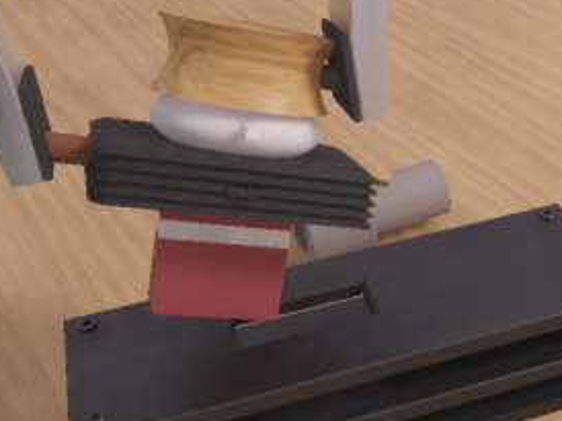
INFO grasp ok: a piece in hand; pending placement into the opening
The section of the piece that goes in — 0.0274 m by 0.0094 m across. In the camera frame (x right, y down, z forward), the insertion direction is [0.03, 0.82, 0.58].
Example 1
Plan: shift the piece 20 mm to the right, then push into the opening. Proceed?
Not yet. Swing the piece's upper end 18.9 deg to the left and 17.0 deg toward the viewer, pivoting on its tip. Then make that move, and guide it straight in.
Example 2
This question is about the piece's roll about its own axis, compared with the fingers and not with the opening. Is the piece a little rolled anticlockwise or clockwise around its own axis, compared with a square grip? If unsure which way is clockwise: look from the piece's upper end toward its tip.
anticlockwise
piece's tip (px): (212, 310)
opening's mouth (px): (303, 311)
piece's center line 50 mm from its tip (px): (242, 90)
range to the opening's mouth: 24.4 cm
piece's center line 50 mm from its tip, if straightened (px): (163, 111)
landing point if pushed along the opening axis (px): (217, 332)
